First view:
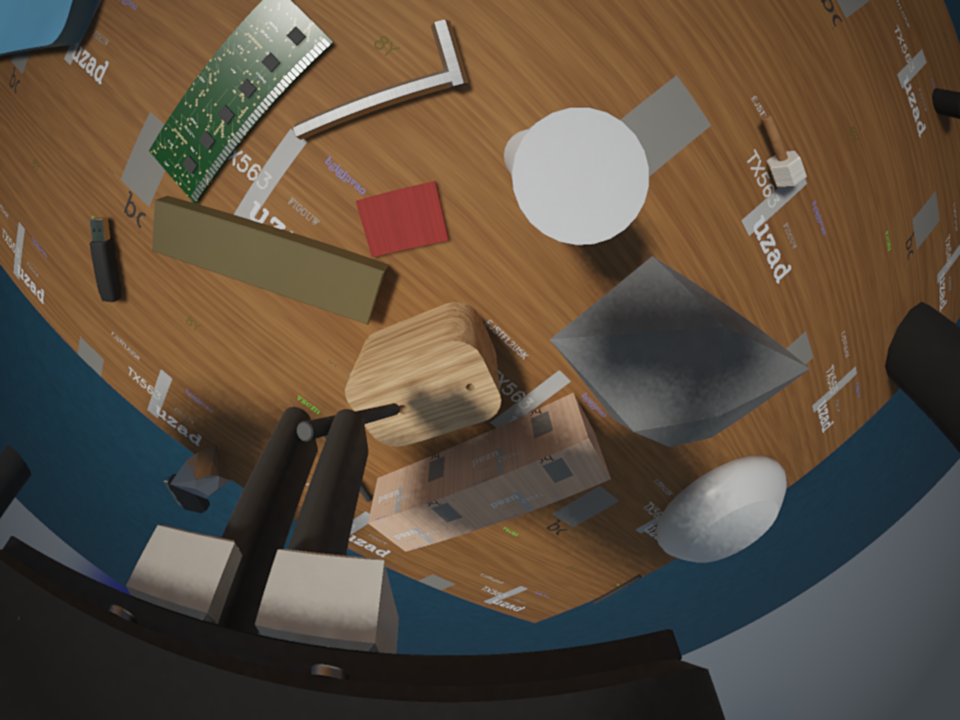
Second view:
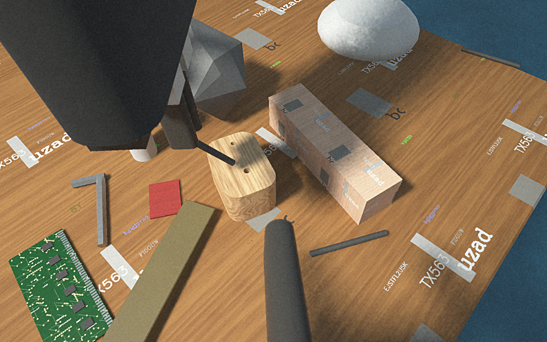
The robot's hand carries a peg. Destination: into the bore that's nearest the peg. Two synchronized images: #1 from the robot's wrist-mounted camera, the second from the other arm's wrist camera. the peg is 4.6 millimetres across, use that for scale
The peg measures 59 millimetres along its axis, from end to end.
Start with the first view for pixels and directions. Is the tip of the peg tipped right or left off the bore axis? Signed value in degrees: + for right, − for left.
19

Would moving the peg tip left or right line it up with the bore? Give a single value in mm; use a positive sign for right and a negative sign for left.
3.2

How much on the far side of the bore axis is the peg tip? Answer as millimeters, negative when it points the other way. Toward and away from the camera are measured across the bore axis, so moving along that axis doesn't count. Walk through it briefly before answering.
The first view: tip at [394, 409], bore at [403, 409]
The second view: tip at [233, 162], bore at [246, 170]
Let g be the gap along the axis, d the offset away from the first view's camera, and s the offset to the right in the first view
s ≈ -3.2 mm
In the first view it looks 0.5 mm out along the axis: 0.65 g + 0.76 d + 0.01 s = 0.5
In the second view it looks 6.5 mm out along the axis: 0.6 g - 0.3 d + 0.74 s = 6.5
Solving: g = 10.6 mm, d = -8.4 mm
Final answer: -8.4

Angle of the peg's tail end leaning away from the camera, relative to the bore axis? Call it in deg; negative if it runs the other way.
-30
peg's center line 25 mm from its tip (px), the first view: [365, 416]
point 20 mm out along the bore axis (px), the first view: [396, 444]
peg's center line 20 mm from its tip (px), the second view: [213, 152]
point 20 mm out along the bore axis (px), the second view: [244, 152]
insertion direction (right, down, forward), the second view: [0.02, 0.60, 0.80]
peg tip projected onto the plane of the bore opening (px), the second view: [234, 172]
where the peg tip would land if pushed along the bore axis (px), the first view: [398, 391]
